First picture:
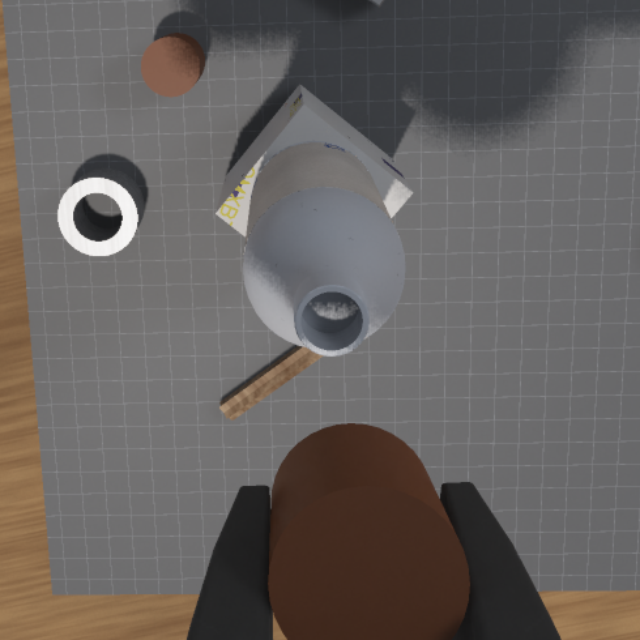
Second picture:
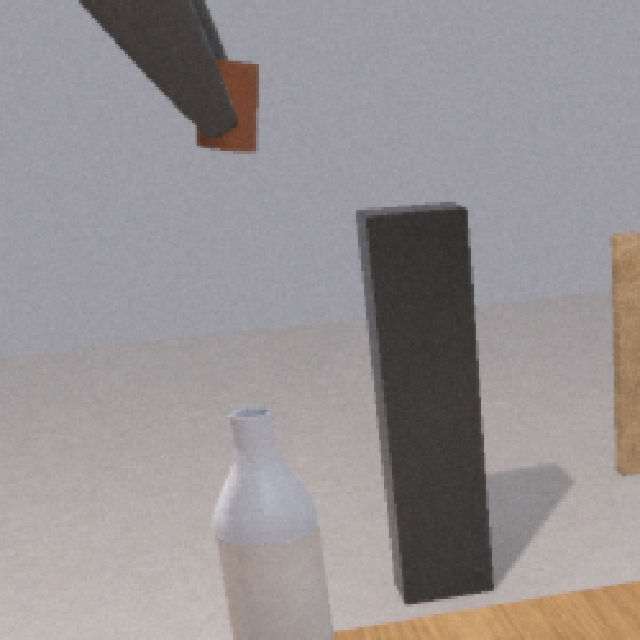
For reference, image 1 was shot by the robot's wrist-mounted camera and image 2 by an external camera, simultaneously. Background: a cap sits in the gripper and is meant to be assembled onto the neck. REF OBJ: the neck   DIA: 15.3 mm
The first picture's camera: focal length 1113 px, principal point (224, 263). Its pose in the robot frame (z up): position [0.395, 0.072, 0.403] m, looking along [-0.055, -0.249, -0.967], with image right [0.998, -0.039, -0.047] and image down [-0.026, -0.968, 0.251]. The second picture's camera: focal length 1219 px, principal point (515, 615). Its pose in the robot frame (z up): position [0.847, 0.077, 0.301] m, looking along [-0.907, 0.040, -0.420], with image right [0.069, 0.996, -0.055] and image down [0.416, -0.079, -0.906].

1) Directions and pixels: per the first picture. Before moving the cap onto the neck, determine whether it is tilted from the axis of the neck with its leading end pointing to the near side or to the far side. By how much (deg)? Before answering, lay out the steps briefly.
If it were straight, the cap would be seen about 27° from end-on
It's seen about 17° from end-on
Its back end leans 27 - 17 = 10° to the near side, so its leading end points to the far side
=> 10 deg to the far side
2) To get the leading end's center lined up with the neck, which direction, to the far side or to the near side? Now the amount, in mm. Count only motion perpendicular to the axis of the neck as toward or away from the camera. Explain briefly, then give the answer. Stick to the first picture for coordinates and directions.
The first picture: leading end at (351, 502), neck at (331, 321)
The second picture: leading end at (226, 148), neck at (250, 412)
Let g be the gap along the axis, d the offset away from the first picture's camera, and s the offset to the right in the first picture
s ≈ -1.0 mm
In the first picture it looks 22.4 mm out along the axis: 0.3 g + 0.95 d + 0.01 s = 22.4
In the second picture it looks 87.7 mm out along the axis: 0.97 g + 0.01 d - 0.25 s = 87.7
Solving: g = 90.2 mm, d = -4.9 mm
=> 4.9 mm to the far side
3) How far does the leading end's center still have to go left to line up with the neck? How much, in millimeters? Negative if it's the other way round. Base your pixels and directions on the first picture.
-1.0
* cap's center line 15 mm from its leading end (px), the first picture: (360, 543)
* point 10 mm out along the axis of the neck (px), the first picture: (334, 336)
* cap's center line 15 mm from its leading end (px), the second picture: (227, 100)
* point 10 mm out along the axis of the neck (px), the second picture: (246, 385)
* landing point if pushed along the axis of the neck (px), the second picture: (264, 410)
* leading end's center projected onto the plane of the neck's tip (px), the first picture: (323, 297)
